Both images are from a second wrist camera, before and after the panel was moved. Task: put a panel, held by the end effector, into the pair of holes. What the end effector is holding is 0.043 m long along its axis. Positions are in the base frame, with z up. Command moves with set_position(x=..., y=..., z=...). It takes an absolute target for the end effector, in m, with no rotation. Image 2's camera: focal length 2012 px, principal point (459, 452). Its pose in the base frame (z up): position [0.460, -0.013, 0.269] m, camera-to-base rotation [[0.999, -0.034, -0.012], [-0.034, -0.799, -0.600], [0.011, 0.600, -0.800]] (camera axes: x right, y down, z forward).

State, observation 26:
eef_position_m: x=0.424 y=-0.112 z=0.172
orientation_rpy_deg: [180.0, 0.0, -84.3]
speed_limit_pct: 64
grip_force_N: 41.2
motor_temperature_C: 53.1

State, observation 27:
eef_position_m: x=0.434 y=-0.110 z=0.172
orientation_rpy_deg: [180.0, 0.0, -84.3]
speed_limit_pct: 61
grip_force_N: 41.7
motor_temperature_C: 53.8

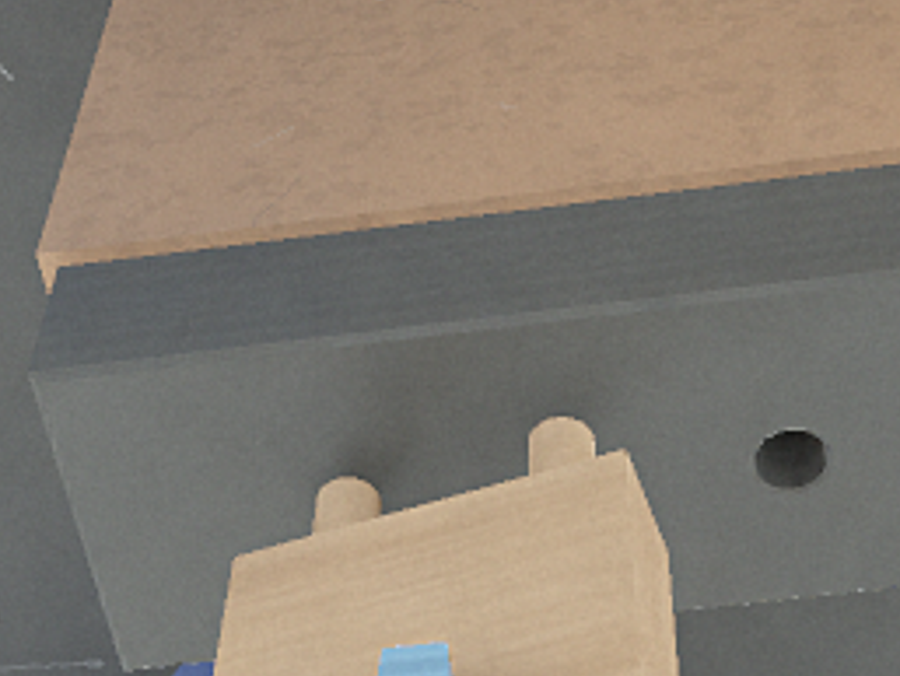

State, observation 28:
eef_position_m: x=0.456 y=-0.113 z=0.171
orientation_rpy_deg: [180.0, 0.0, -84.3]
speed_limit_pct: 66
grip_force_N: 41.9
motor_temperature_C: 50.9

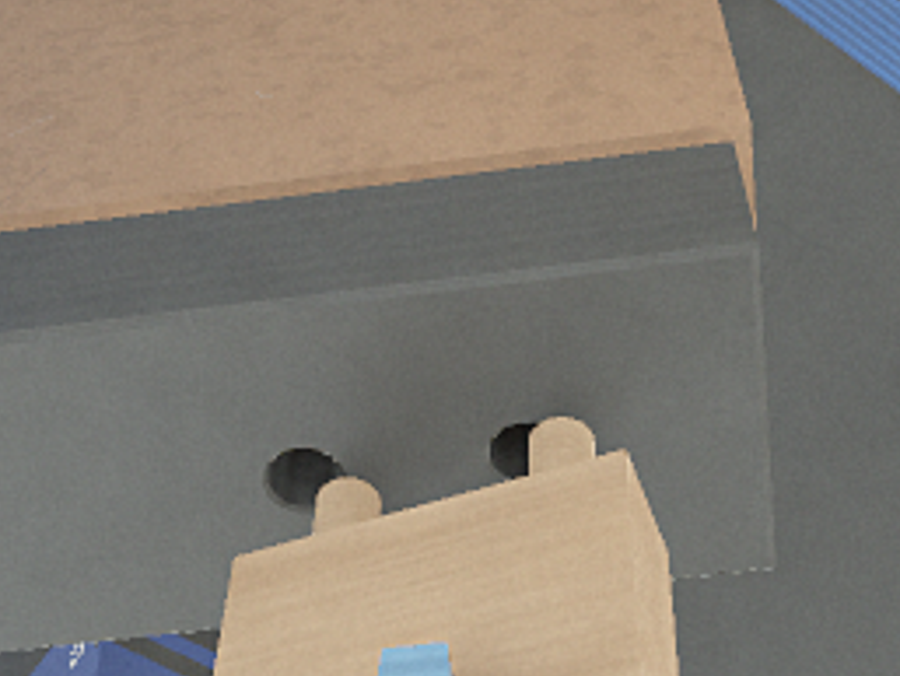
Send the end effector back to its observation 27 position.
set_position(x=0.434, y=-0.110, z=0.172)
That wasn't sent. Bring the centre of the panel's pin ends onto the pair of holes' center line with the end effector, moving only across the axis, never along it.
set_position(x=0.453, y=-0.113, z=0.171)
